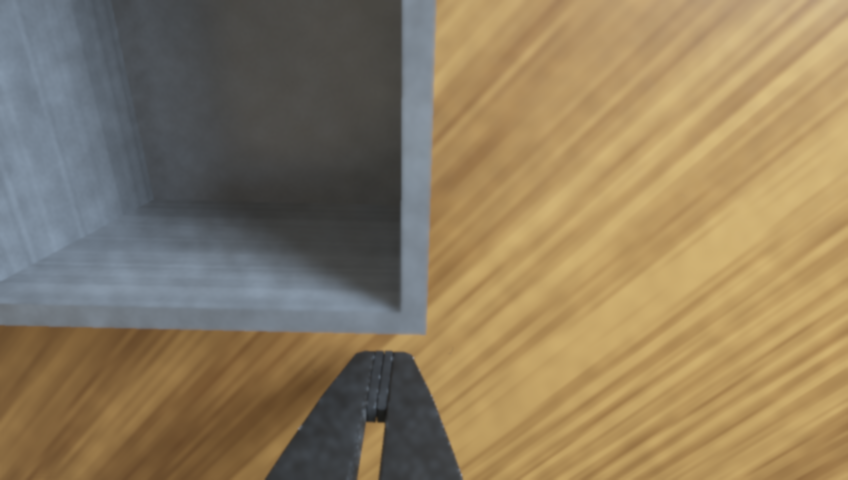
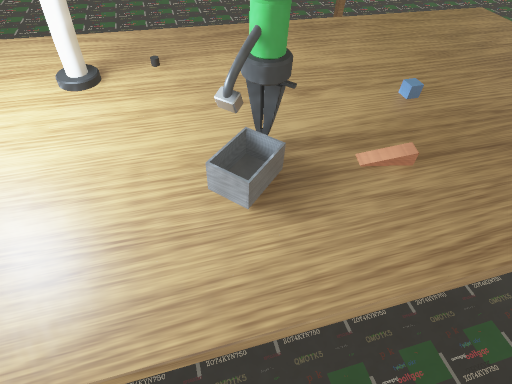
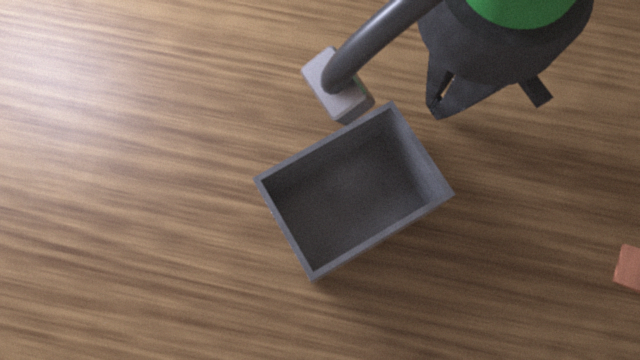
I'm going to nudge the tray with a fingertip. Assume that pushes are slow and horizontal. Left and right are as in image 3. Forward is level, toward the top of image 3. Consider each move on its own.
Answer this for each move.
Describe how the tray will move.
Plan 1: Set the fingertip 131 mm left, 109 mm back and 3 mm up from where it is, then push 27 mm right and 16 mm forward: It slides along with almost no turn.
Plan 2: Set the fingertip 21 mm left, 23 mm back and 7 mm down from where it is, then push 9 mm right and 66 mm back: It slides, and turns clockwise by about 15° (seen from above).
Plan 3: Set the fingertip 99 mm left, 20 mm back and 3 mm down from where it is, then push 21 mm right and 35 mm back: It slides along with almost no turn.
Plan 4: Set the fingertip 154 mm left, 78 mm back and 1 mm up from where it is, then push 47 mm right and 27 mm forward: It slides, and turns clockwise by about 10° (seen from above).
